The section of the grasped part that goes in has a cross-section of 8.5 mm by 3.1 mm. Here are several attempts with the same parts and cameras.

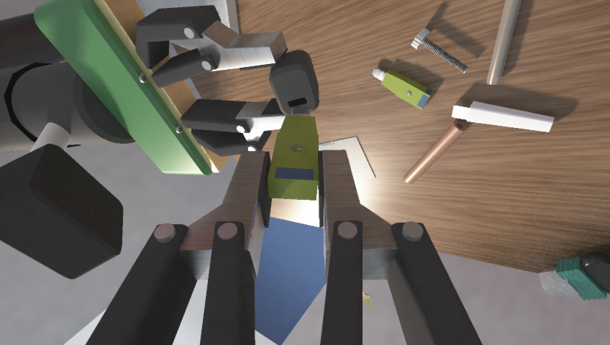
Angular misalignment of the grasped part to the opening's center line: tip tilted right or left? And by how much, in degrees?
right, 2°
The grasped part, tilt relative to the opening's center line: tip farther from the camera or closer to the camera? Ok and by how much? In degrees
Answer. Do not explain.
farther, 5°
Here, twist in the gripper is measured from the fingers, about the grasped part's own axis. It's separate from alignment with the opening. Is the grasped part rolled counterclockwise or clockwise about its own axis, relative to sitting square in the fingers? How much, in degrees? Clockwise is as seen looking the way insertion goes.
clockwise, 4°
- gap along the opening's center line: 5.7 mm

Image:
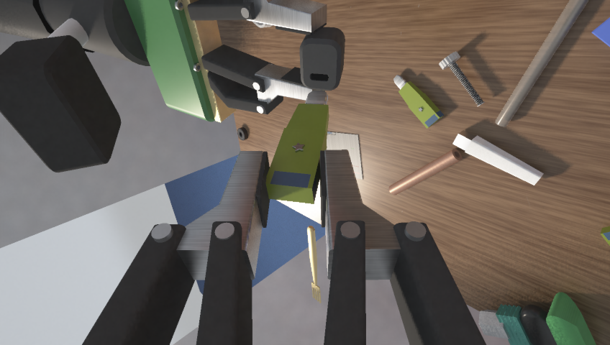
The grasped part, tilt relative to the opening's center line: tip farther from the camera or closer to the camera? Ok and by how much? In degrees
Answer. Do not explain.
closer, 6°
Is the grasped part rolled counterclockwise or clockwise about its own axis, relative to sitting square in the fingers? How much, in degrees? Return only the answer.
counterclockwise, 4°
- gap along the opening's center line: 17.6 mm

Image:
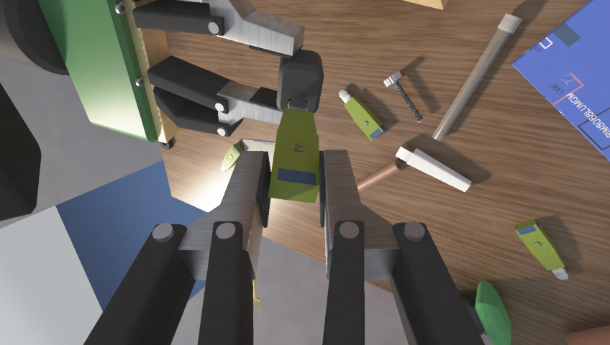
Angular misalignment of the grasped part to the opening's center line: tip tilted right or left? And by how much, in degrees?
right, 2°
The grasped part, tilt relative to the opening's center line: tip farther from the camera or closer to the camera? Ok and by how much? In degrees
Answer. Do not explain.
0°
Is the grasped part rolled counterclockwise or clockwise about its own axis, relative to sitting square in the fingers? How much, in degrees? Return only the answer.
clockwise, 12°
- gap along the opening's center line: 0.8 mm

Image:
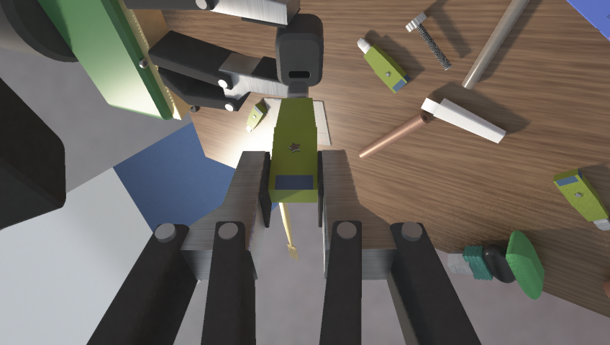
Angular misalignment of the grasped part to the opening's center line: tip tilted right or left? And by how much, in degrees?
0°
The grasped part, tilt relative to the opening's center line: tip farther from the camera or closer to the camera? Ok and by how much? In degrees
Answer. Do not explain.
closer, 2°
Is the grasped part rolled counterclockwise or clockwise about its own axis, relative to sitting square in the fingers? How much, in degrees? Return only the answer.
0°
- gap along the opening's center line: 3.4 mm

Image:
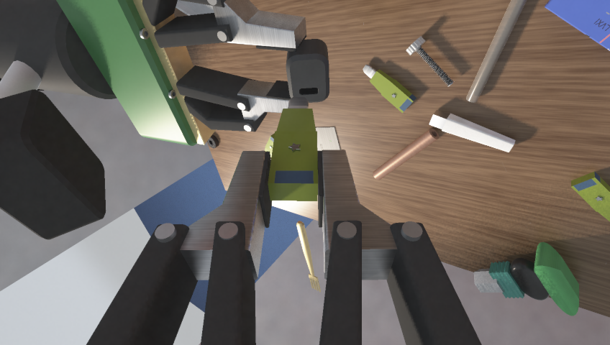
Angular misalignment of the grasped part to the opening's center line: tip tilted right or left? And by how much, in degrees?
0°
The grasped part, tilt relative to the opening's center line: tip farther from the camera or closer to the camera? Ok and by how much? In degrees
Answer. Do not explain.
farther, 2°
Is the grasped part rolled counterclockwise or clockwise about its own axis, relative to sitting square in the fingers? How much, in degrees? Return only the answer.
clockwise, 1°
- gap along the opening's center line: 10.7 mm

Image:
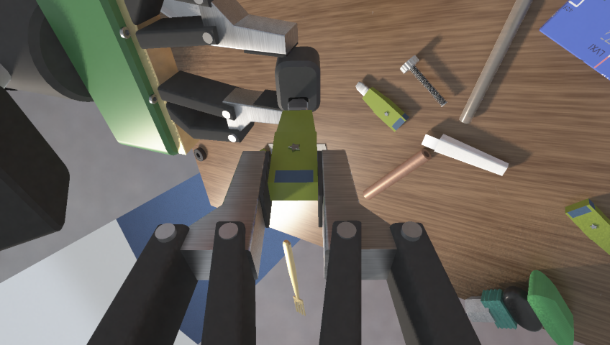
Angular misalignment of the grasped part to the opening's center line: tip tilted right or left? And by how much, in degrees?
0°
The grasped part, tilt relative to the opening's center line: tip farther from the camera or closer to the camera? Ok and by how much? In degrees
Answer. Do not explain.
0°
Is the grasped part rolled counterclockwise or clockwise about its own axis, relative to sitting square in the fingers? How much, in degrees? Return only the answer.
0°
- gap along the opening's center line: 0.1 mm

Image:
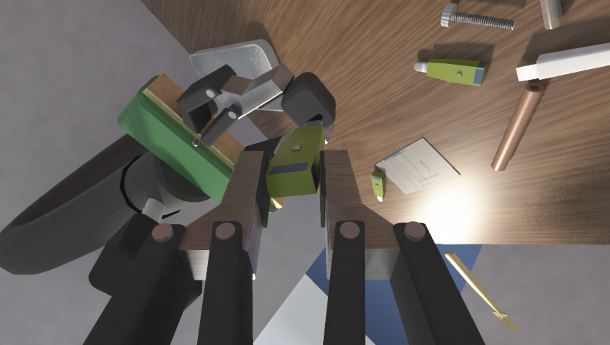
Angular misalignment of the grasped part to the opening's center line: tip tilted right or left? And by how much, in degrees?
right, 6°
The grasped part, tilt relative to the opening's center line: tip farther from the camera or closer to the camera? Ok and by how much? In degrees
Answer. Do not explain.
farther, 9°
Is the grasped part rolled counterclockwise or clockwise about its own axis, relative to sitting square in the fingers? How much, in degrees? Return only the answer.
counterclockwise, 12°
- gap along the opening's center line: 5.4 mm

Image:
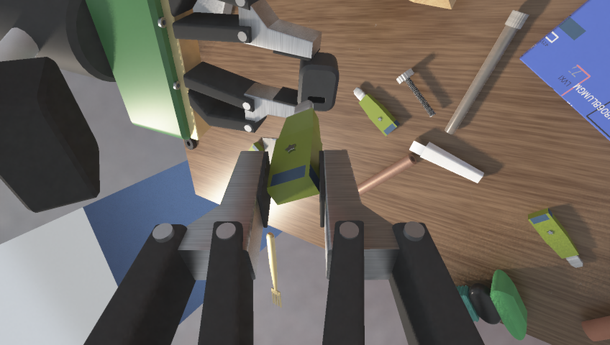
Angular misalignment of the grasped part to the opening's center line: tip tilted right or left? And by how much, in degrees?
right, 3°
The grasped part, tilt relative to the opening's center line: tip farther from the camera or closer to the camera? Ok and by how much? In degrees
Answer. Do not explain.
farther, 2°
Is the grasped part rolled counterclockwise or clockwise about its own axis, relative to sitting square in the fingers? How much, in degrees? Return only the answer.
counterclockwise, 24°
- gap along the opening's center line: 16.2 mm
